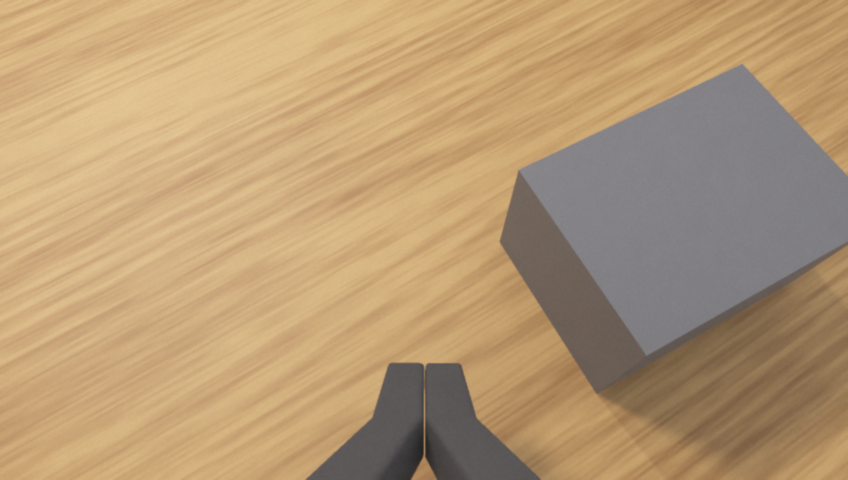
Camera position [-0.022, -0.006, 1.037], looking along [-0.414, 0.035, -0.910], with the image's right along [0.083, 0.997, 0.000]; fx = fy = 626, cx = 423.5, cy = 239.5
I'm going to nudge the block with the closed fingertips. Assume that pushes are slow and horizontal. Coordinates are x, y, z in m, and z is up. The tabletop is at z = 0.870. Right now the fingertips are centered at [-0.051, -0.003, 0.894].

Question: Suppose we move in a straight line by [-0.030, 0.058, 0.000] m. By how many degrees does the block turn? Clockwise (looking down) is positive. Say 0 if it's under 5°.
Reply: 0

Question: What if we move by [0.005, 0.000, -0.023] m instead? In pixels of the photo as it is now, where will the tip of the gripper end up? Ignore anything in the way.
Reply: [426, 420]

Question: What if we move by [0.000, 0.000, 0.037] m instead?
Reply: [424, 339]

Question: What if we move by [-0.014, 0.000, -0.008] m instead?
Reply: [419, 333]

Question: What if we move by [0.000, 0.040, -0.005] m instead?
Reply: [593, 374]

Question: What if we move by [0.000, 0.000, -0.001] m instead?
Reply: [424, 385]

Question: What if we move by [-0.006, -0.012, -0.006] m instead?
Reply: [374, 367]
